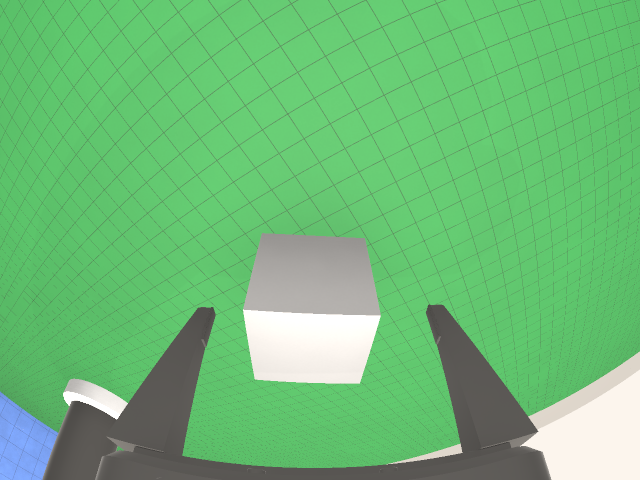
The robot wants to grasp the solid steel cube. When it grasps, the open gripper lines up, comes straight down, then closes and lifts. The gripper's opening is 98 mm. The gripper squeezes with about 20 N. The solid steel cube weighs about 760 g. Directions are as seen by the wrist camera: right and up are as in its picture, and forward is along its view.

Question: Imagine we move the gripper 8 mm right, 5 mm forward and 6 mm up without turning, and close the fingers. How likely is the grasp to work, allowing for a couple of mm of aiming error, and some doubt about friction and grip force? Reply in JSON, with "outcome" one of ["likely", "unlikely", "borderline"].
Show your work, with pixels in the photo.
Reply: Open fingertips: (234, 296) and (439, 292)
Their height above the table: 13 mm
Way in: clear.
The fingers overlap it by 33 mm from their tips.
Width at the pads: 46 mm
Once gripped, the pads press on it head-on.
Weight: about 760 g
Center of mass: (310, 309), 2 mm horizontally from the middle of where it's gripped
The pads can hold that.
Answer: {"outcome": "likely"}

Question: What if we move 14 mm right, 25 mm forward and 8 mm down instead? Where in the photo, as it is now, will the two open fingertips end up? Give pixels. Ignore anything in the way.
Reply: (255, 317) and (436, 312)
